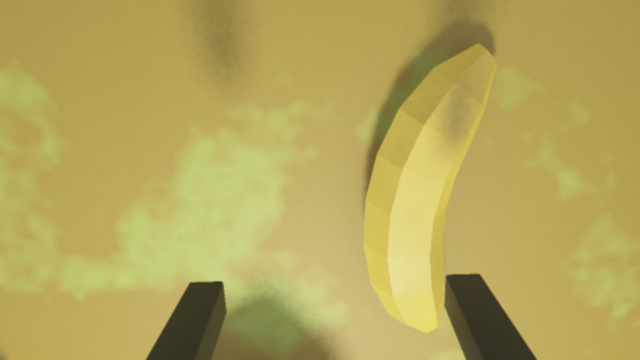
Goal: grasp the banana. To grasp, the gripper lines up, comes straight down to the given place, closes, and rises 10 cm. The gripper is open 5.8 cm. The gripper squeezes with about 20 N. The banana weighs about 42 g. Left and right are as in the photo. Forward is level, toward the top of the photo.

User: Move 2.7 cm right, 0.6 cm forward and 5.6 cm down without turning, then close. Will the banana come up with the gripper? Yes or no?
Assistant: Yes

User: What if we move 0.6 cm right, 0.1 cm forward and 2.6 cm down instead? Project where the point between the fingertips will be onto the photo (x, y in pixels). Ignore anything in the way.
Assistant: [352, 247]

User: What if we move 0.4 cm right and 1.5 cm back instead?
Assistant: [349, 343]

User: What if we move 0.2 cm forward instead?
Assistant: [336, 287]
